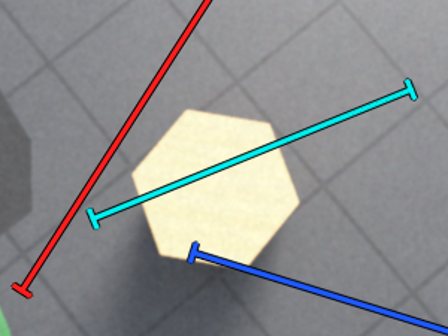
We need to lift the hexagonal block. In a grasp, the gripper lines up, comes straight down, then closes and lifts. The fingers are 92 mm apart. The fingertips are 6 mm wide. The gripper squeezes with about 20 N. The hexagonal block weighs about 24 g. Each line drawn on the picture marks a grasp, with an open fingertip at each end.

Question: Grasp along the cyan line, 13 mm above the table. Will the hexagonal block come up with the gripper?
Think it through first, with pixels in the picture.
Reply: Open fingertips: [93, 218] and [410, 89]
Way in: clear.
The fingers overlap it by 29 mm from their tips.
Width at the pads: 33 mm
Once gripped, the pads press on it head-on.
Weight: about 24 g
Center of mass: [217, 193], 7 mm horizontally from the middle of where it's gripped
The pads can hold that.
Answer: Yes.
